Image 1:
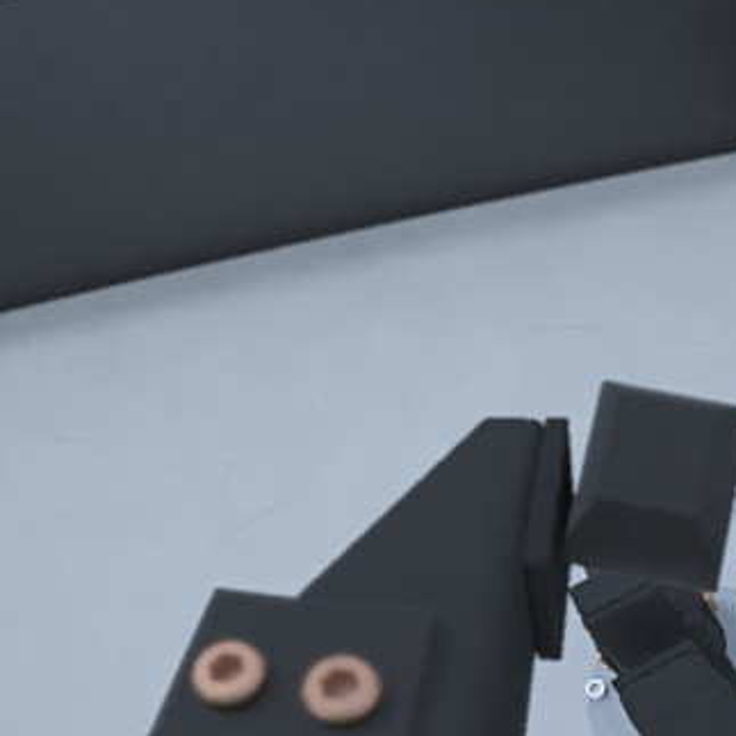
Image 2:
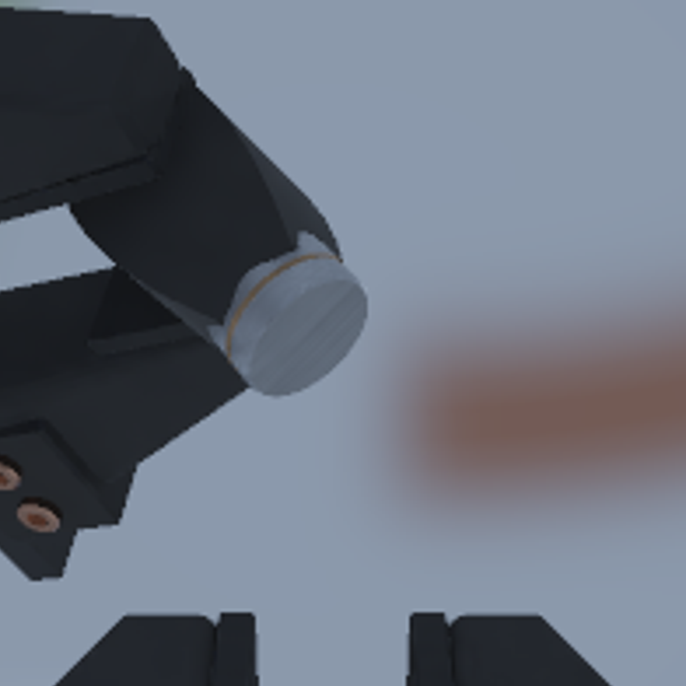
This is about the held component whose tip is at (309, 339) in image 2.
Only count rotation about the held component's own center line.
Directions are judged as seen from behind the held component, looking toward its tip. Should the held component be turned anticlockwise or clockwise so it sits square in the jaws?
anticlockwise
